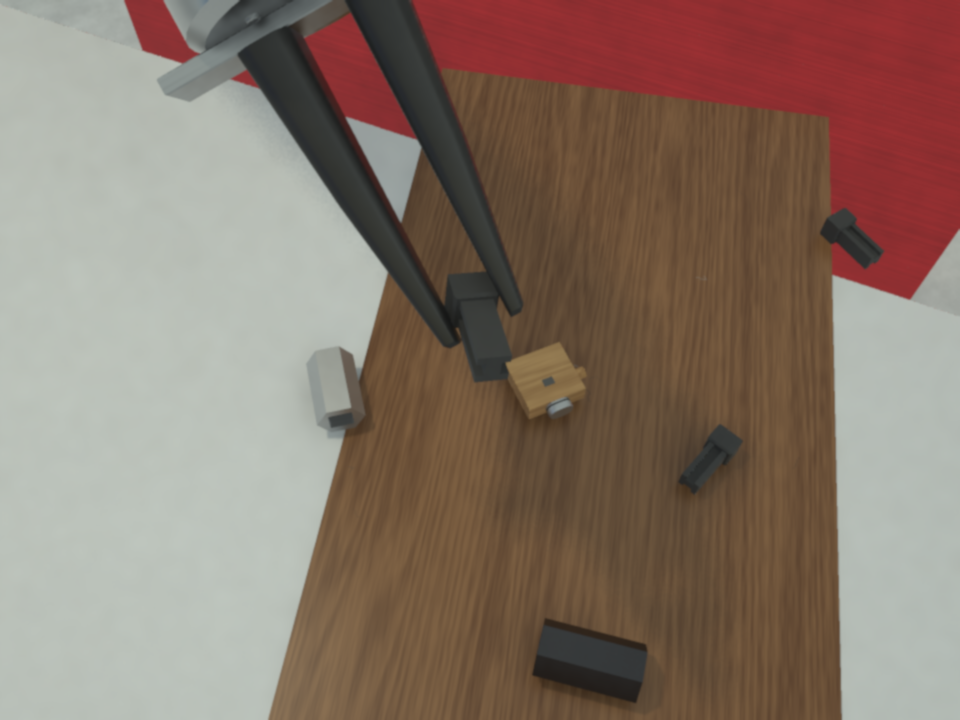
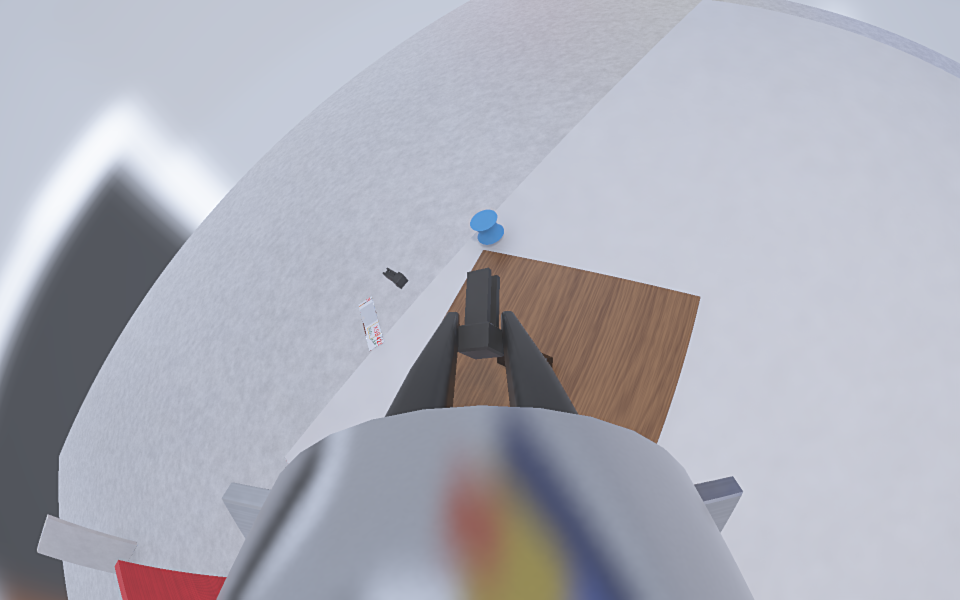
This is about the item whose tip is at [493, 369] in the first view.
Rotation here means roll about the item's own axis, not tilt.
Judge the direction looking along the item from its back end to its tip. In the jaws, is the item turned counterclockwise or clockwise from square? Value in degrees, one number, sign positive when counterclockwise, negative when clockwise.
29
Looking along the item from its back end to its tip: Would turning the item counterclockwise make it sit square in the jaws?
No
